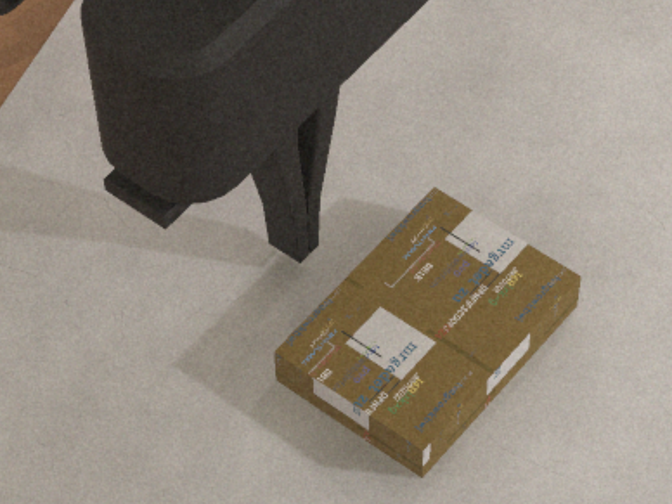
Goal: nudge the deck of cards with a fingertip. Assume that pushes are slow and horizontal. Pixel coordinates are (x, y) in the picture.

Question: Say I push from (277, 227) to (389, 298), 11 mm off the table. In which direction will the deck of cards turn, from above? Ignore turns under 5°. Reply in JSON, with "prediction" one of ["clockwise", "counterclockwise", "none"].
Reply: {"prediction": "none"}
